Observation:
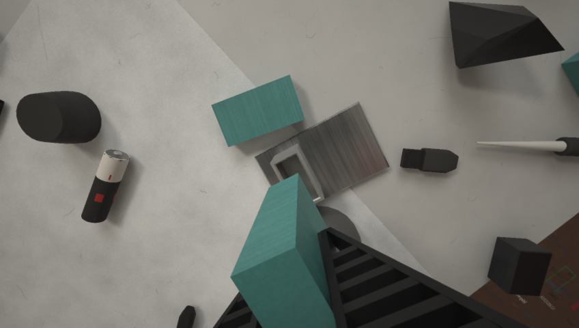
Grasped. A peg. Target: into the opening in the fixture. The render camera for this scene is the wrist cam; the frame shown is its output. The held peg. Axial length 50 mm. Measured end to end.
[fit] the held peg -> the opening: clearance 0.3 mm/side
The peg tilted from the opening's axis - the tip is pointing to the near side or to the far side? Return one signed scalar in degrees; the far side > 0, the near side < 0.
0
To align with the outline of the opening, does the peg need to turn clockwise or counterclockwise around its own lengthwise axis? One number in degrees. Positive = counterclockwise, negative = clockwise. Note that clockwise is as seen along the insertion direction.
0
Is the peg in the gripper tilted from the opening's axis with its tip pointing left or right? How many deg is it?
0°
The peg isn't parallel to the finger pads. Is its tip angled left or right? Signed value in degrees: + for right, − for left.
0
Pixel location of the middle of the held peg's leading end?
[300, 210]
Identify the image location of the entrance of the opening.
[297, 181]
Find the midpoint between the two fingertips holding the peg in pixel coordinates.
[300, 250]
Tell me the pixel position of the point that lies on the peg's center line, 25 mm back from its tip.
[300, 246]
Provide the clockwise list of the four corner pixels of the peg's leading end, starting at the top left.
[268, 187], [298, 172], [330, 233], [302, 246]
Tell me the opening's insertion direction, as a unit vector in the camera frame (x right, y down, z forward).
[0.04, -0.20, 0.98]
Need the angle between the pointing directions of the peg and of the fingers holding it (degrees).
5
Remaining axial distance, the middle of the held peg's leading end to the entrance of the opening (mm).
42.9 mm
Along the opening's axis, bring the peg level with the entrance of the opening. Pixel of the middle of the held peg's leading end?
[299, 180]
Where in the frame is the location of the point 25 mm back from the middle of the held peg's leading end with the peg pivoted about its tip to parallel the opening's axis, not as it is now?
[300, 246]
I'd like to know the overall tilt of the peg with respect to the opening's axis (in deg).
0
